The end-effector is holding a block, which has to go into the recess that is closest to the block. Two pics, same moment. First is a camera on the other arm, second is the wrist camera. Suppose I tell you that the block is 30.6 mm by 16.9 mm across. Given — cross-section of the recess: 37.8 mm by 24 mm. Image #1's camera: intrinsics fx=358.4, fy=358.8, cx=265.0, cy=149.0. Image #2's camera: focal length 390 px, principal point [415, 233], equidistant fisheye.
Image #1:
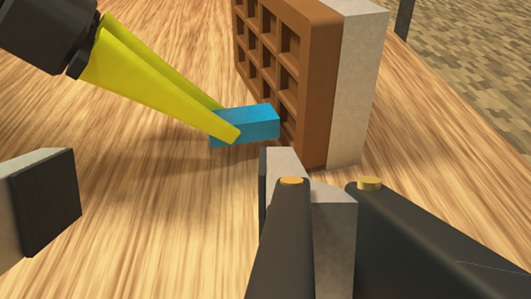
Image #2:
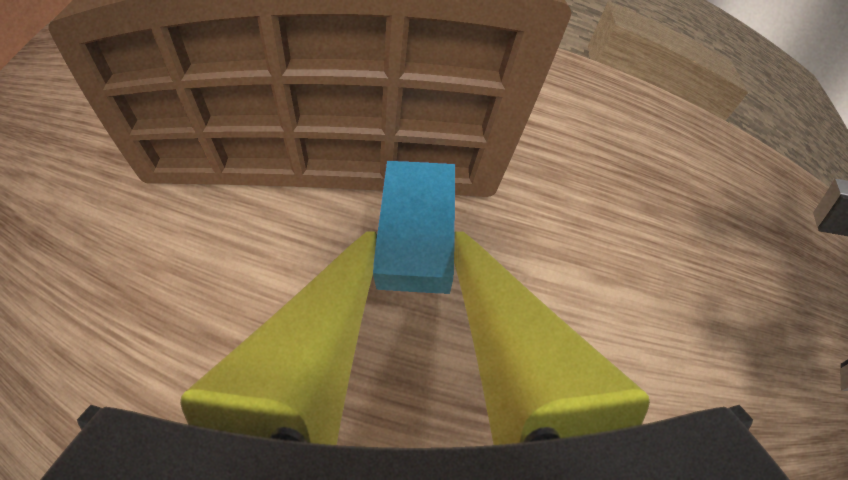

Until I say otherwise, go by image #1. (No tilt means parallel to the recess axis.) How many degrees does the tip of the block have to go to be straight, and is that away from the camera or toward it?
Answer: 2.5°, away from the camera
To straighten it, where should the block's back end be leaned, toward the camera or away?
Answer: It should be leaned toward the camera.
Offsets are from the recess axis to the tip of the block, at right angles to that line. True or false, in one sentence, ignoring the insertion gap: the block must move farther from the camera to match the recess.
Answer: False, it must not move farther from the camera.
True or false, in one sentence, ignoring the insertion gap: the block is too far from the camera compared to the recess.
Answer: True, it is too far from the camera.
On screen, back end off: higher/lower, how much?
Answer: Higher, 2.2°
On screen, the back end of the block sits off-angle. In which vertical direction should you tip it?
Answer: Down
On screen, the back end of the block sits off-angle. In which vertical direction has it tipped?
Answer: Up
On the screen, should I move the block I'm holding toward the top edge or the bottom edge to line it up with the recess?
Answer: bottom
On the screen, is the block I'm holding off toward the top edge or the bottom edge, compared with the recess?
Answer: top
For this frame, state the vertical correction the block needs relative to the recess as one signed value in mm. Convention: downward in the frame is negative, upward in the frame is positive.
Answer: -4.4 mm
